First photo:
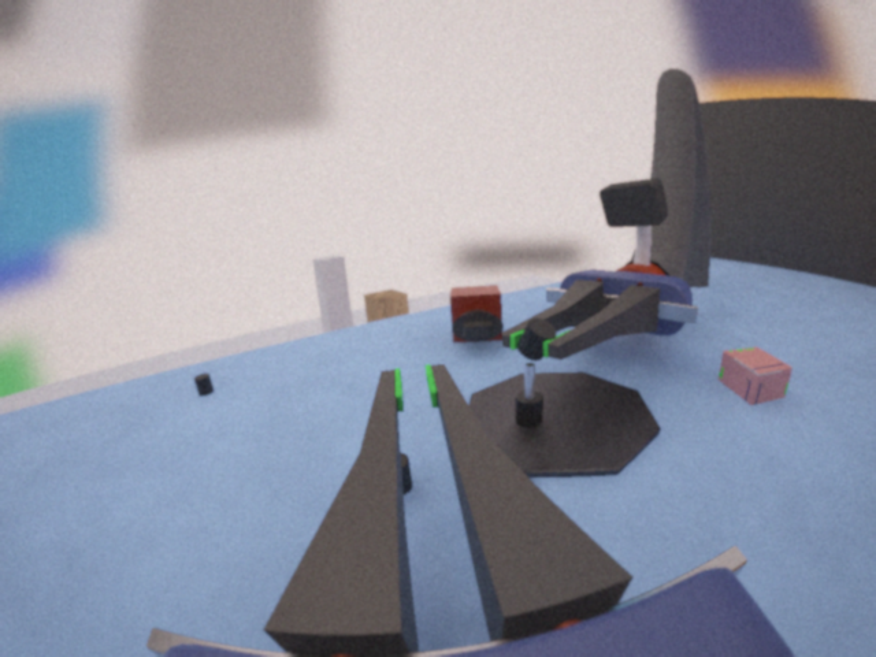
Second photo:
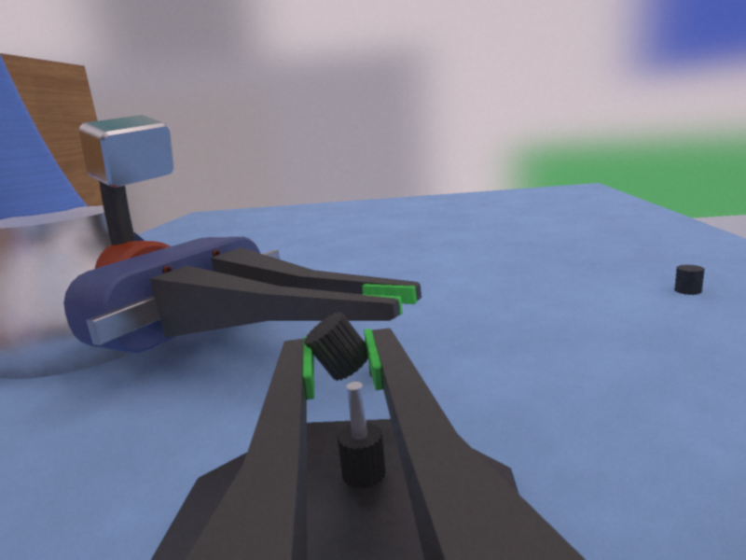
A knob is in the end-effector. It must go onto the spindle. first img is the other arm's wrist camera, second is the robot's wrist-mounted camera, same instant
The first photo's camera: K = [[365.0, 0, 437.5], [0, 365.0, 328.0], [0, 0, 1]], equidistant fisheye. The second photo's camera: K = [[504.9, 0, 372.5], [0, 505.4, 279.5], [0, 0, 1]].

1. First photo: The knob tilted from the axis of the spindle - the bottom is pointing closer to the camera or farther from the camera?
farther

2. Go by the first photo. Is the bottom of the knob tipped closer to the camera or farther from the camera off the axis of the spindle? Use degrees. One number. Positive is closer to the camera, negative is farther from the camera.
-19.5

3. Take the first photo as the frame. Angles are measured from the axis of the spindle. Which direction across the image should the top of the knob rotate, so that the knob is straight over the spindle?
Left

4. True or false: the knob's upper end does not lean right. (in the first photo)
false

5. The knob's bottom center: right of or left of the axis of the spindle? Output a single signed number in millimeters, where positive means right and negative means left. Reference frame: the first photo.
0.0
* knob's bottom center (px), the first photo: [530, 350]
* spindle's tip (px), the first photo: [530, 364]
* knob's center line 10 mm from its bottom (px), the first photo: [538, 336]
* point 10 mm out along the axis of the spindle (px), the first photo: [530, 346]
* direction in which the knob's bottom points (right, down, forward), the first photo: [-0.24, 0.74, 0.63]
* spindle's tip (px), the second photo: [354, 385]
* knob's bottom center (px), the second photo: [352, 364]
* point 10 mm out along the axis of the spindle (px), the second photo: [351, 357]
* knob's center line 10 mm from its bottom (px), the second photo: [333, 340]
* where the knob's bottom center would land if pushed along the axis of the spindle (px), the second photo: [354, 385]
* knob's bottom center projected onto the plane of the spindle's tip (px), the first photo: [530, 364]
